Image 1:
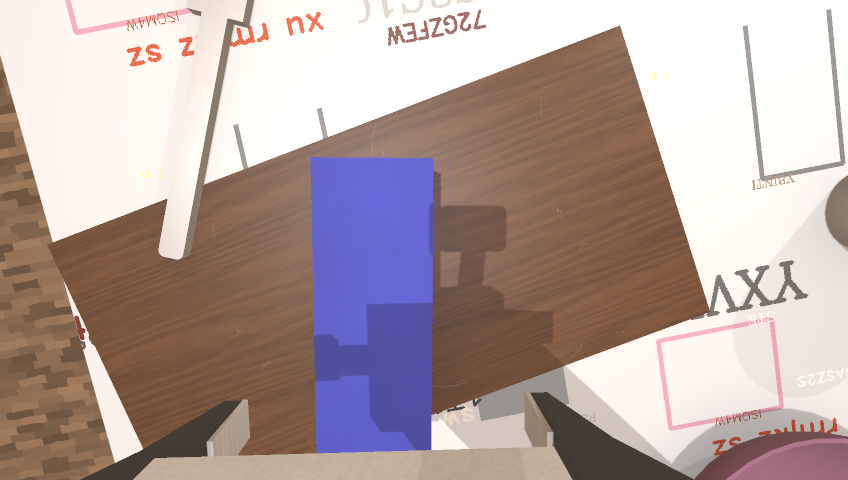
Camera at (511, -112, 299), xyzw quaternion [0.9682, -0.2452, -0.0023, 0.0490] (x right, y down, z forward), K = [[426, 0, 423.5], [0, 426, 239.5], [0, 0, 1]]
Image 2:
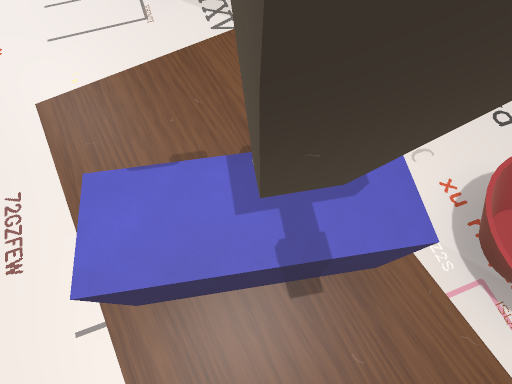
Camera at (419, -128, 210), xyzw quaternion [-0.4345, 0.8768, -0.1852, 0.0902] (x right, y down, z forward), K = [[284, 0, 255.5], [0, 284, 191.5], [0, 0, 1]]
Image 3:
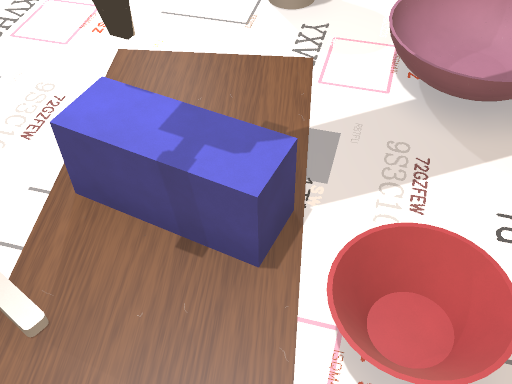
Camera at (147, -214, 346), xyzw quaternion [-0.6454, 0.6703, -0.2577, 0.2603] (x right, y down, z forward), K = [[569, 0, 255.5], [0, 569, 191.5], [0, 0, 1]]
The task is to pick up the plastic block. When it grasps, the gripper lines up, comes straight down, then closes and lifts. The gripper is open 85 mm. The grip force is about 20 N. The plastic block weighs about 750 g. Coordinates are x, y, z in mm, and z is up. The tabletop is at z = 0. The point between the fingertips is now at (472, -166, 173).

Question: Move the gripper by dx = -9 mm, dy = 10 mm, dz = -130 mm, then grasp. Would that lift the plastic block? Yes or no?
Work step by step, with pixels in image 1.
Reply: Open fingertips: (311, 302) and (450, 299)
Their height above the table: 43 mm
Way in: clear.
The fingers overlap it by 34 mm from their tips.
Width at the pads: 63 mm
Once gripped, the pads press on it head-on.
Weight: about 750 g
Center of mass: (379, 303), 2 mm horizontally from the middle of where it's gripped
The pads can hold that.
Answer: Yes

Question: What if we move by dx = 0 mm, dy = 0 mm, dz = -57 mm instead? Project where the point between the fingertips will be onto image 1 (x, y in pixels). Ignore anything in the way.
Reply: (396, 349)

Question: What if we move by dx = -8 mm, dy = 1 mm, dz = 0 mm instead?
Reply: (362, 424)

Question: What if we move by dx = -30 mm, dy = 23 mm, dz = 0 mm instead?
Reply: (266, 396)
